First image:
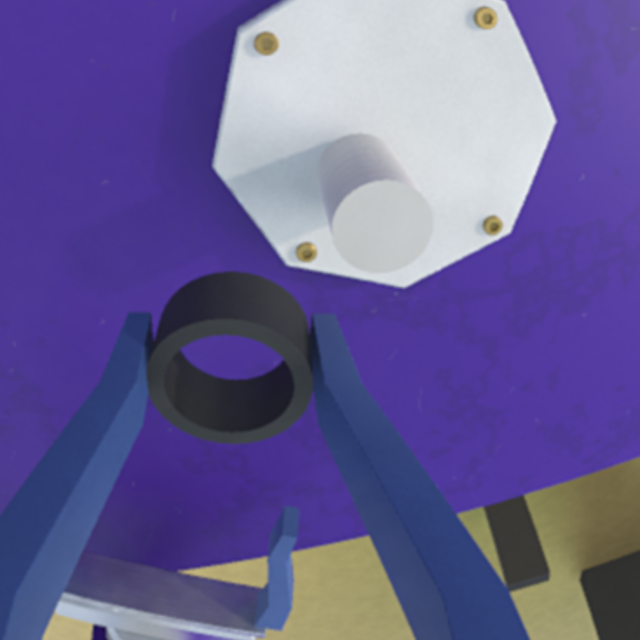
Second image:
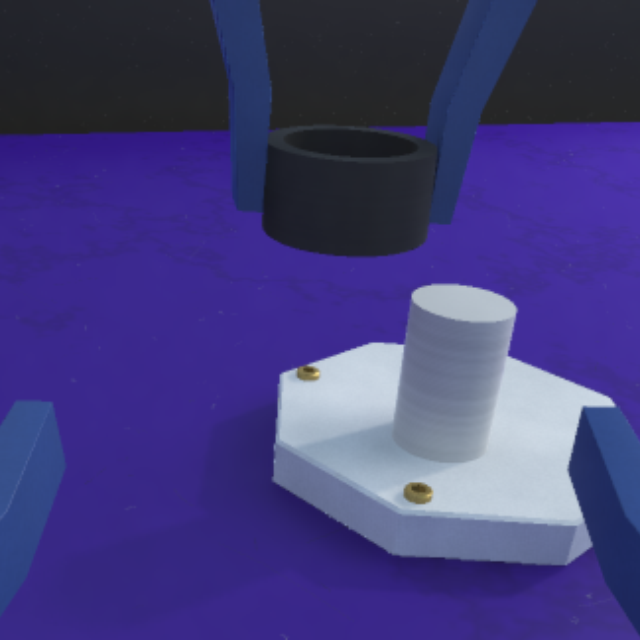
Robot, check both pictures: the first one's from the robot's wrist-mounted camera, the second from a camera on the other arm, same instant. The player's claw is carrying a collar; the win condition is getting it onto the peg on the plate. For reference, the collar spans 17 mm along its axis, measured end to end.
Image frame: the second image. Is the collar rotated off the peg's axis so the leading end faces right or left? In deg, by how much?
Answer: Right, 2°

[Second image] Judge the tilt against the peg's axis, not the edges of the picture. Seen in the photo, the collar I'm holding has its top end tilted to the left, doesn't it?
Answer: Yes

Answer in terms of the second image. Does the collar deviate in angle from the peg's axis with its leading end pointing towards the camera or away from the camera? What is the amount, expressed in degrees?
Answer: Away, 1°

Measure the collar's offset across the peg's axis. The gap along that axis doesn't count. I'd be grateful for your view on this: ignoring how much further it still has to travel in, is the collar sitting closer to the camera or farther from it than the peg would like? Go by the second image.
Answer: closer
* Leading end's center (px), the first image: (233, 335)
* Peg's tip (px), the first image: (383, 228)
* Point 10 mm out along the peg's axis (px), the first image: (392, 249)
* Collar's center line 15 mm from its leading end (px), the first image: (229, 381)
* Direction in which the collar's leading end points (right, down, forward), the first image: [0.06, -0.63, 0.77]
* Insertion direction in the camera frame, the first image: [0.02, -0.63, 0.78]
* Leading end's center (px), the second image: (344, 231)
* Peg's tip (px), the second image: (464, 302)
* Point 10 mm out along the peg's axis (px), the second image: (471, 260)
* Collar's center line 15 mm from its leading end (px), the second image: (350, 151)
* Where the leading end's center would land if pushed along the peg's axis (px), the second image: (334, 328)
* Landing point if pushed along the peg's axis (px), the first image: (236, 285)
